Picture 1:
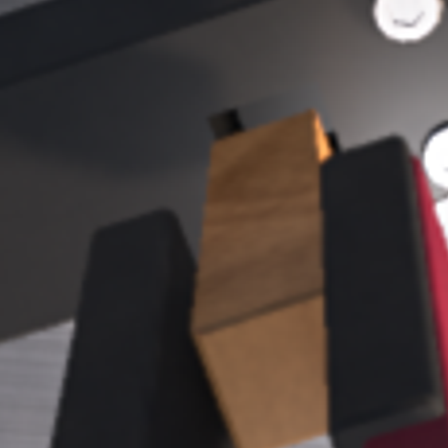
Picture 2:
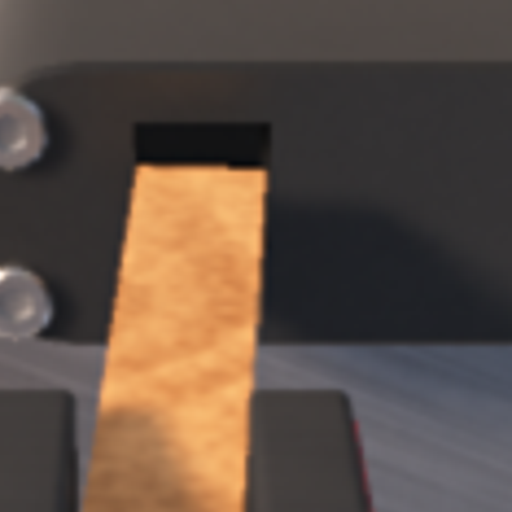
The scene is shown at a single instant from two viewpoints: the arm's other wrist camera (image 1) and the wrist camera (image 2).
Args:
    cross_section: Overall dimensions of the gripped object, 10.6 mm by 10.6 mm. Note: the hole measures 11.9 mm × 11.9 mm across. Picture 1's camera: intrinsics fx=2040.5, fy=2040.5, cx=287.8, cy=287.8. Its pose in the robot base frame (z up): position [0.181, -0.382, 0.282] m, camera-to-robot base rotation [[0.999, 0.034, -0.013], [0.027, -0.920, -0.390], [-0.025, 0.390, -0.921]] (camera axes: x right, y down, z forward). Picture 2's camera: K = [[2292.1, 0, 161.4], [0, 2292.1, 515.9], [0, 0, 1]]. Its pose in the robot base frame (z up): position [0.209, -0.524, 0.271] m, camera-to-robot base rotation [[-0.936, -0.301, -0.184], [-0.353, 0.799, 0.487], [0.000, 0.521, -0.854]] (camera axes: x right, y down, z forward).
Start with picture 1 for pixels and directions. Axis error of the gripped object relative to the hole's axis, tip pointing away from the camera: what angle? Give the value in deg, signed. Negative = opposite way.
+6
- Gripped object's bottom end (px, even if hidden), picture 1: (280, 174)
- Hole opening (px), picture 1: (281, 151)
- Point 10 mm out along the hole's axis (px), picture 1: (278, 184)
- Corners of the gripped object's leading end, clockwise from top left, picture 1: (218, 145), (310, 113), (341, 202), (251, 233)
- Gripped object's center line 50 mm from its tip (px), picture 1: (285, 332)
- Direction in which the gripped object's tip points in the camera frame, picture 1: [-0.01, -0.29, 0.96]
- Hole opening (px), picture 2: (202, 186)
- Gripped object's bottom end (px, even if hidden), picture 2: (201, 221)
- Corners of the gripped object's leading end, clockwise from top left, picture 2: (144, 169), (258, 173), (256, 272), (145, 268)
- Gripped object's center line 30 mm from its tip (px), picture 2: (179, 417)
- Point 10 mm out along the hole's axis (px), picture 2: (204, 234)
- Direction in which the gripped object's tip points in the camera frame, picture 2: [0.07, -0.59, 0.80]
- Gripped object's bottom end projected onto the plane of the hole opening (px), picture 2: (200, 187)
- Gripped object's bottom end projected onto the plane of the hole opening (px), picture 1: (282, 150)
